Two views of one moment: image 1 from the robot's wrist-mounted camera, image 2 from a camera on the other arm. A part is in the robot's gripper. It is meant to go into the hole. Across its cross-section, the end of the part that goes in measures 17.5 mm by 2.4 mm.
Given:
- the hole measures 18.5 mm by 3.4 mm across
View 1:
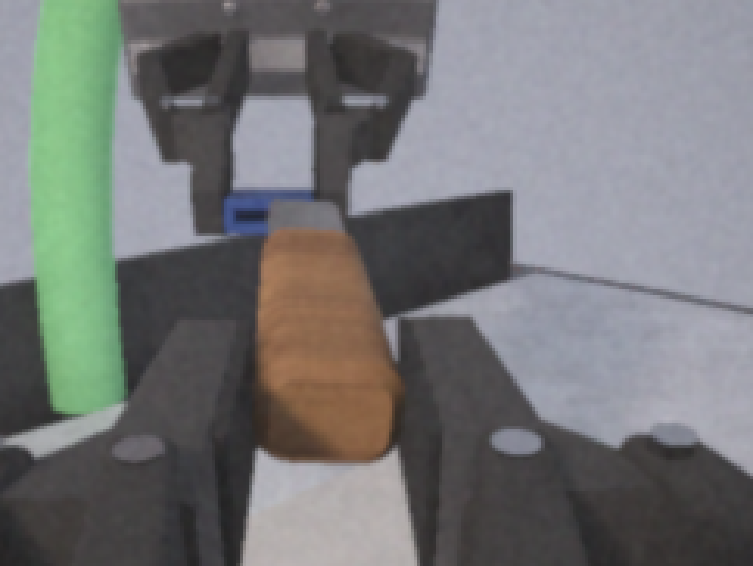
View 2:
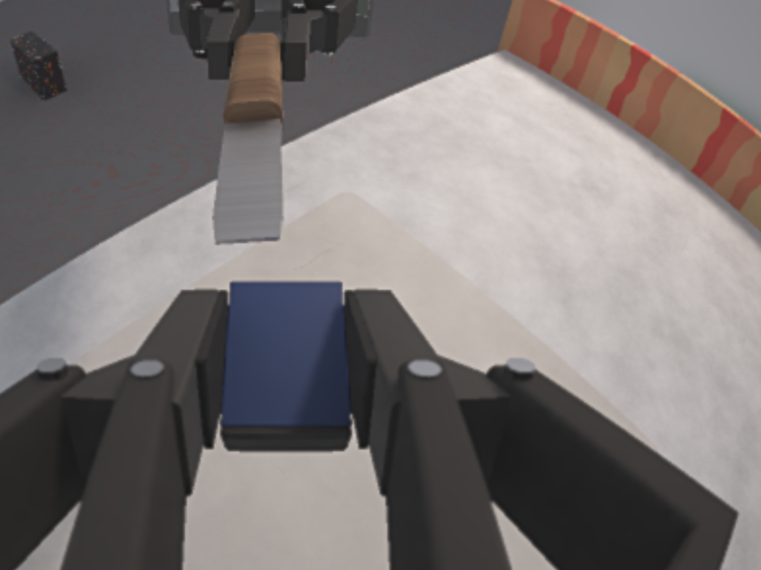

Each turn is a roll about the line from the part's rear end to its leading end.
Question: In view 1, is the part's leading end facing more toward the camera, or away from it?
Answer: Away
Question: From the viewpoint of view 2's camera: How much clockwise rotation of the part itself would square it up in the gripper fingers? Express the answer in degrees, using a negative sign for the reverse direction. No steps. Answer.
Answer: +5
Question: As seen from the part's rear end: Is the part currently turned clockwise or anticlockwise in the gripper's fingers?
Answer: Clockwise
